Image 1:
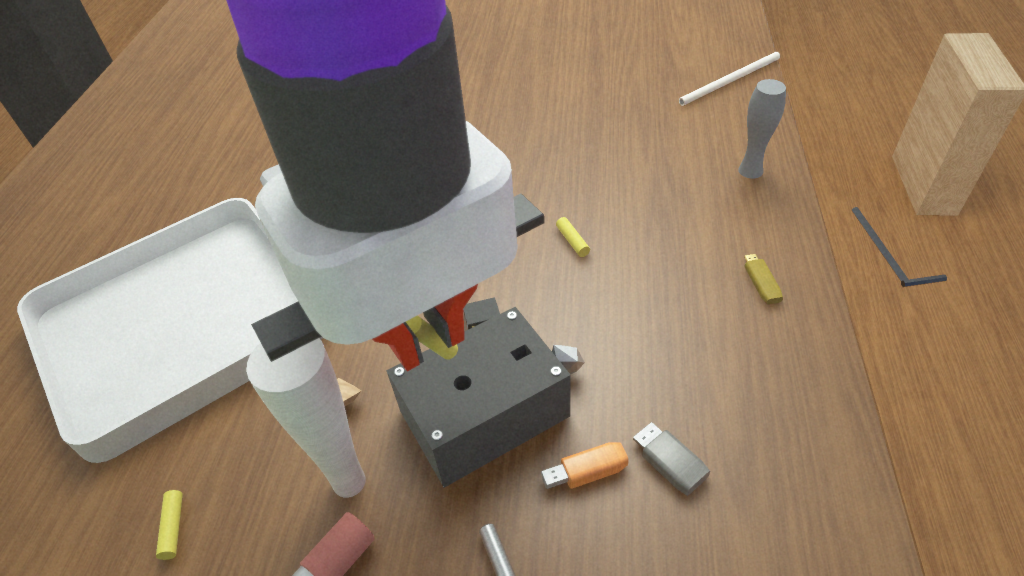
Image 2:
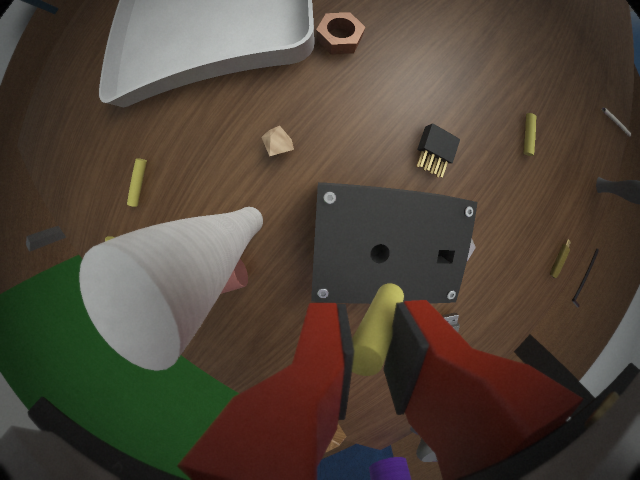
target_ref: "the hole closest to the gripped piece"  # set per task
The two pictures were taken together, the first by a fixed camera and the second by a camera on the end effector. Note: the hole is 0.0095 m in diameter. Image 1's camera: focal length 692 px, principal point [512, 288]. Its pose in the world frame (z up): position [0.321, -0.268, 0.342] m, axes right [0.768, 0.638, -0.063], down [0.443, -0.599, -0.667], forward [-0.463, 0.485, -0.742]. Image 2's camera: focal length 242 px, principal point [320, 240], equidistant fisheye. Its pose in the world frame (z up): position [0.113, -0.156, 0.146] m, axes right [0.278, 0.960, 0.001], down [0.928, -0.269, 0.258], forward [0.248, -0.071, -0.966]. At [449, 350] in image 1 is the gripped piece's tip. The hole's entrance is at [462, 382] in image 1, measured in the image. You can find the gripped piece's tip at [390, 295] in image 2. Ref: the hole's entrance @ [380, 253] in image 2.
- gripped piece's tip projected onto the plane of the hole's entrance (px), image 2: [370, 260]
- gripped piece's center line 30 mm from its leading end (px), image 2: [366, 351]
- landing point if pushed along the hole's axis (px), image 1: [458, 391]
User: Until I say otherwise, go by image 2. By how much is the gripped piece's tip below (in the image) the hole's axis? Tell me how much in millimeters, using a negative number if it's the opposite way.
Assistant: 3.2
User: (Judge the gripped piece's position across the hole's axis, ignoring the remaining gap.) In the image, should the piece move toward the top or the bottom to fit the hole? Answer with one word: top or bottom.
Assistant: top
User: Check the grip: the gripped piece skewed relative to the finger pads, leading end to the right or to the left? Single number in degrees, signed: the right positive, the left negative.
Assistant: 25
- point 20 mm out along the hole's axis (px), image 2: [391, 269]
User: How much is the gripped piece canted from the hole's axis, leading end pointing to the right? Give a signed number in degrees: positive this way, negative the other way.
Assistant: 25
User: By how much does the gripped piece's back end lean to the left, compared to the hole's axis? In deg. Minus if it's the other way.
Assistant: 25
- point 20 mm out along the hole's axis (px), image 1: [458, 360]
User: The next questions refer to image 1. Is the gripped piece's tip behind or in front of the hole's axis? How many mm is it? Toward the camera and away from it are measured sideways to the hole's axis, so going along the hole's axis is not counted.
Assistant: in front, 4.7 mm
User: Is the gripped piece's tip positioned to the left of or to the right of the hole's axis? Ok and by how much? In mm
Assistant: left, 3.1 mm
